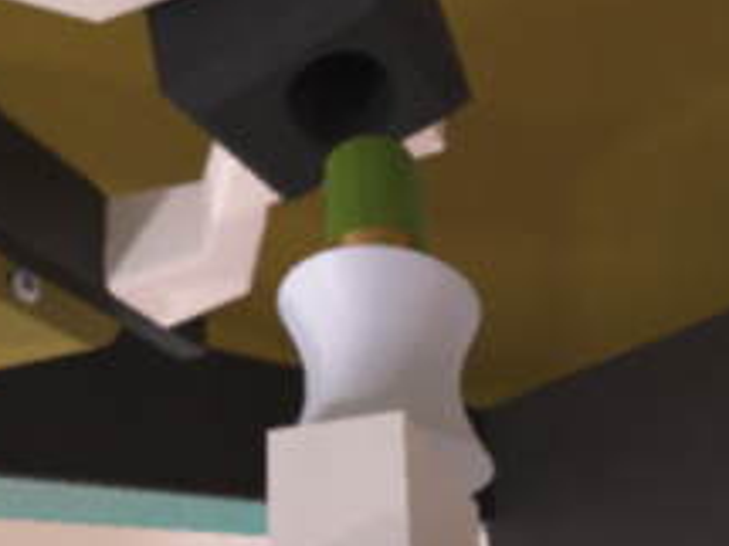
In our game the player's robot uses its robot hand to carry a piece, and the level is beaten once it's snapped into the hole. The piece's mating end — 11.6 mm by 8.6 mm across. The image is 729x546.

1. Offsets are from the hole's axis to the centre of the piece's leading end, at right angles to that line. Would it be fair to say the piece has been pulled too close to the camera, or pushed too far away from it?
pushed
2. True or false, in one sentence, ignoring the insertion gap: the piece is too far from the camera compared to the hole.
True, it is too far from the camera.
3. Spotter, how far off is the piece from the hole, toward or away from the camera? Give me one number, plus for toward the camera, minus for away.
-3.3 mm
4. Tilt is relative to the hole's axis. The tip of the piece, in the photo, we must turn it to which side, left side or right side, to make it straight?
left
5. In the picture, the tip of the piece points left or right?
right
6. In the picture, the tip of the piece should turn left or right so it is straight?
left
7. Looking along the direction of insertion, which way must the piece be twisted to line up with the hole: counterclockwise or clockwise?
counterclockwise
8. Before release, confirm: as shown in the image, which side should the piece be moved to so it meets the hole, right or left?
Left
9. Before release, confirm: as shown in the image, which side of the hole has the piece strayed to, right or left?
Right
